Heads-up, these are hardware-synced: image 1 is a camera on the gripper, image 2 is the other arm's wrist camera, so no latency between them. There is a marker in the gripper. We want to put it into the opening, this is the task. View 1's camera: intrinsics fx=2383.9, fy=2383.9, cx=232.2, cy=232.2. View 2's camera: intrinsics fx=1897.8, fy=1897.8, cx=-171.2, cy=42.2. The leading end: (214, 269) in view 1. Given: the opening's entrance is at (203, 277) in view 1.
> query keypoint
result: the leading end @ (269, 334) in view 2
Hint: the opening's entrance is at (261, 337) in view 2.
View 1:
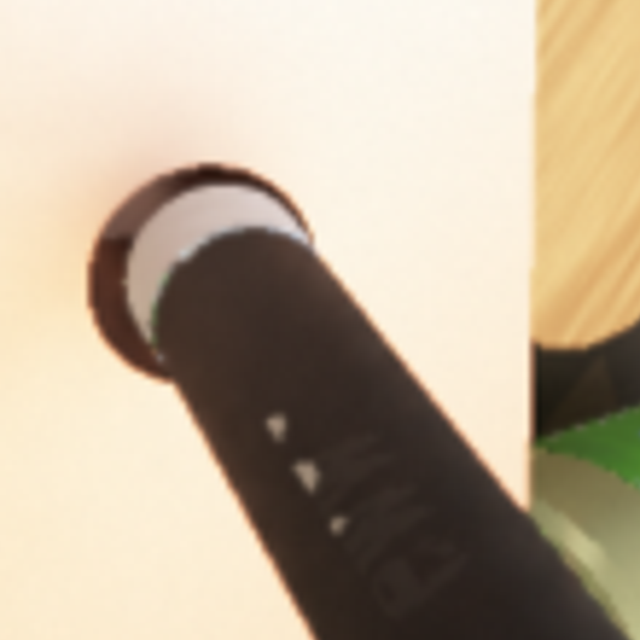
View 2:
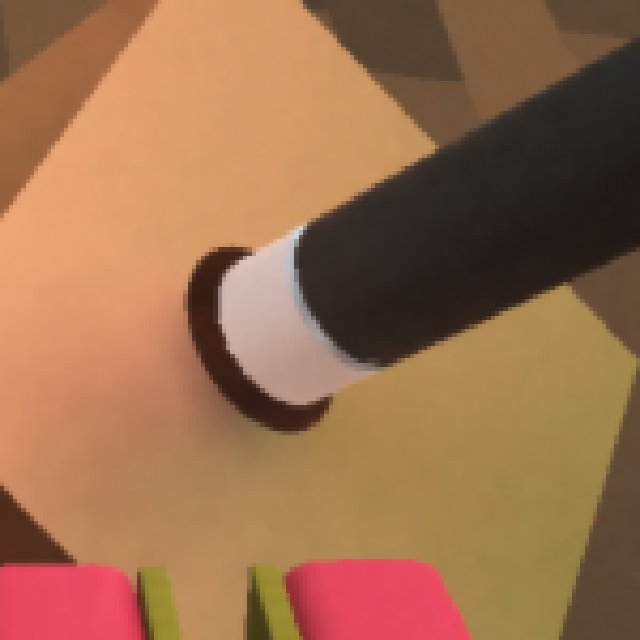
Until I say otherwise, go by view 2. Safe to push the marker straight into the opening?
Yes. It's lined up and straight, so slide it straight in.
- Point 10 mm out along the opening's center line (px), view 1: (234, 326)
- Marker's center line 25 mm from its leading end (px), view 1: (303, 403)
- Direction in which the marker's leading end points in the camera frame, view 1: [-0.23, -0.33, 0.92]
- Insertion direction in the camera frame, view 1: [-0.23, -0.33, 0.92]
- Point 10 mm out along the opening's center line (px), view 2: (342, 295)
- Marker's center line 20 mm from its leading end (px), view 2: (441, 245)
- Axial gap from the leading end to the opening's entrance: 0.20 cm
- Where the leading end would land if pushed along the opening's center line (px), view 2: (253, 343)
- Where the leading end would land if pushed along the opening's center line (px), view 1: (208, 260)
